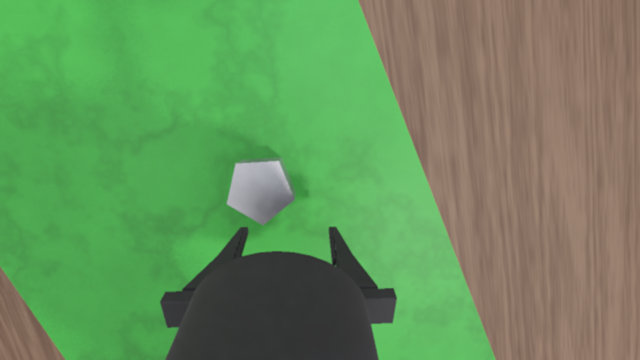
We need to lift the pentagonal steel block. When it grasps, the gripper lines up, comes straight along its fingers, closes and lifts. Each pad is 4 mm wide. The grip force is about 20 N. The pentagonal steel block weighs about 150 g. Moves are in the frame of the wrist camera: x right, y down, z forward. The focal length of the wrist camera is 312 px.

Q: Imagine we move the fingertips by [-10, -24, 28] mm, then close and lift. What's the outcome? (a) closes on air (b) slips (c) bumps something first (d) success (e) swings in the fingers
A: c
